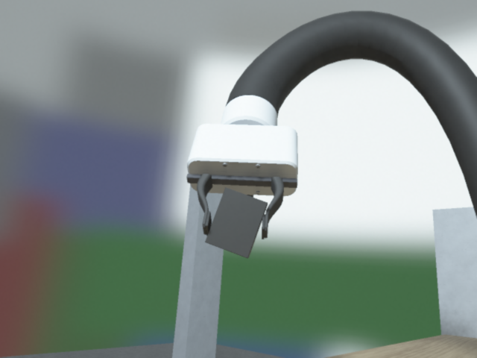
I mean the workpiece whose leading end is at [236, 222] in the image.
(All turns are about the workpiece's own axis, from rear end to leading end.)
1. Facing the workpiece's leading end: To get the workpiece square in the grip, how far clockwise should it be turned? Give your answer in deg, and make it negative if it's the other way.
-17
